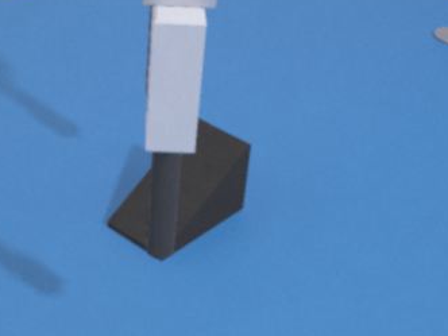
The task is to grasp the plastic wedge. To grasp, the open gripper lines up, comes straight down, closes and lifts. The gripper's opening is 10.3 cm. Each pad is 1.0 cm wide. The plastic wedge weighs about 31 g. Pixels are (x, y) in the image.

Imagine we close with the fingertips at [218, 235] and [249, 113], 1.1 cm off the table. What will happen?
A finger catches its edge, and pushes it aside.
